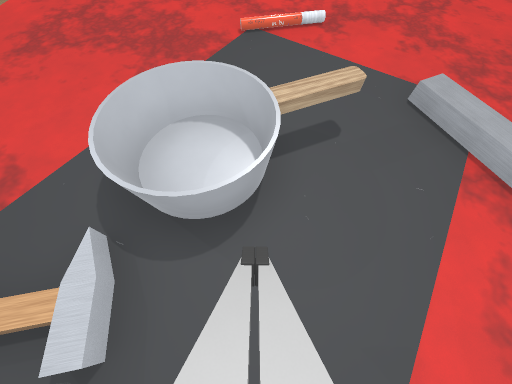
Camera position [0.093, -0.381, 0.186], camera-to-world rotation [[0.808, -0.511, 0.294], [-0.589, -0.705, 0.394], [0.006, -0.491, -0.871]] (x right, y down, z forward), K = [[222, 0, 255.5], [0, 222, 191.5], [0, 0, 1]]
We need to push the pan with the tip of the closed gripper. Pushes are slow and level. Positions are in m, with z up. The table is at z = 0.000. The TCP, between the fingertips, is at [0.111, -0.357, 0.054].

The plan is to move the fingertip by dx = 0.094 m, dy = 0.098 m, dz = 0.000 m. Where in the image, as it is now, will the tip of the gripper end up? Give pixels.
[276, 102]

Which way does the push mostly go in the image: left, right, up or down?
up

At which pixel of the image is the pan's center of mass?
[203, 144]

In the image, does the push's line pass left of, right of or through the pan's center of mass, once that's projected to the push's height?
Right of it

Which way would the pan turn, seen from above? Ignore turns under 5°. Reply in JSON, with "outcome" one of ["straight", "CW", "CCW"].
{"outcome": "CCW"}
